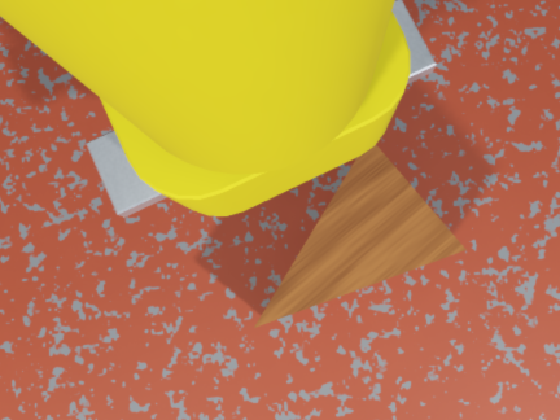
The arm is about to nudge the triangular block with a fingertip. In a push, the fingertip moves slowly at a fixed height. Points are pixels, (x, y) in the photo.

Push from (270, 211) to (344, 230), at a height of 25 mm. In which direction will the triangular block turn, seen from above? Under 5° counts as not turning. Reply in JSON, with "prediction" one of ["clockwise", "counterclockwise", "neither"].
{"prediction": "neither"}
